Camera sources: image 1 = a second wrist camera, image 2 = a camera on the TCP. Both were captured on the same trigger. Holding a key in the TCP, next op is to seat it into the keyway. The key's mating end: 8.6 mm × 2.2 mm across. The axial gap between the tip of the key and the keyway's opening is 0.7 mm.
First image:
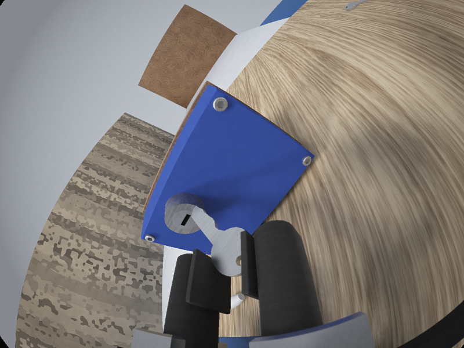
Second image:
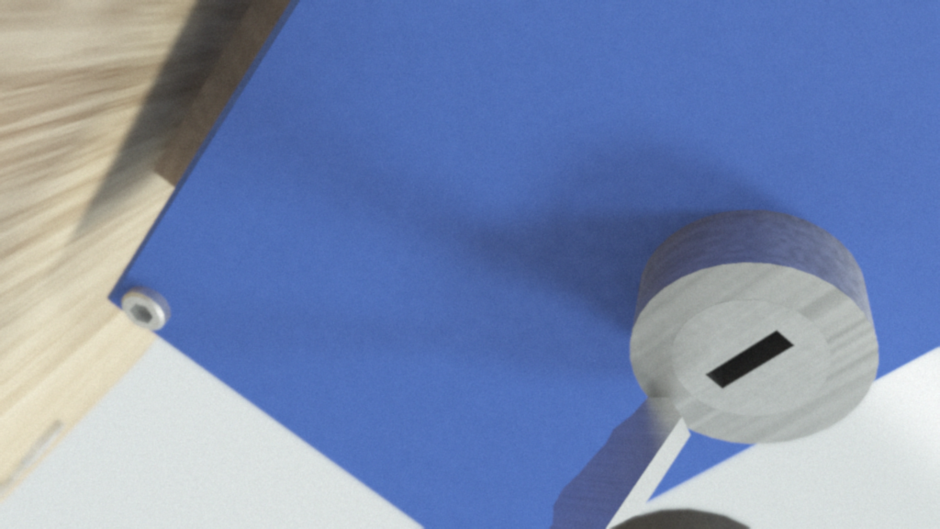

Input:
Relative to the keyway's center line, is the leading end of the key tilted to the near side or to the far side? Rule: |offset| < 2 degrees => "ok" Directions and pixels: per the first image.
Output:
Far side

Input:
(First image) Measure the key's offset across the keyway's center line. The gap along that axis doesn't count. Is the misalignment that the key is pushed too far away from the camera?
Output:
No

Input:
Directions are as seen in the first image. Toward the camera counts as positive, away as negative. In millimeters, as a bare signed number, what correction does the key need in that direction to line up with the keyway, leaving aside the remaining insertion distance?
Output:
-8.5

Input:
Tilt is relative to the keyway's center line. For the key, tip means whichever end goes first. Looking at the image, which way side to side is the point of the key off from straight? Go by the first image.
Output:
Left
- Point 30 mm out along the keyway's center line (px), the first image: x=190, y=269
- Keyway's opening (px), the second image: x=748, y=360
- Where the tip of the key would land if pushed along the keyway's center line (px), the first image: x=195, y=207
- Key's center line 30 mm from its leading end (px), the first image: x=229, y=246
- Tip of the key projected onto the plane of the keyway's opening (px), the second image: x=662, y=401

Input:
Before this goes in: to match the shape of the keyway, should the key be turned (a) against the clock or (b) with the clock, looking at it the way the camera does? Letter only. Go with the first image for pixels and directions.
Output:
a

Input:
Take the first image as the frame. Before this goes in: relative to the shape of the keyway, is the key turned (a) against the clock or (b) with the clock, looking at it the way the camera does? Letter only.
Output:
b
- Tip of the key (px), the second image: x=661, y=406
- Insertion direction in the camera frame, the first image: [-0.26, -0.49, 0.83]
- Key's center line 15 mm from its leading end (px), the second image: x=590, y=506
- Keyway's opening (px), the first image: x=185, y=220
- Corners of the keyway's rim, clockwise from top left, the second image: x=704, y=374, x=776, y=329, x=794, y=345, x=722, y=388
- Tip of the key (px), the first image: x=195, y=208
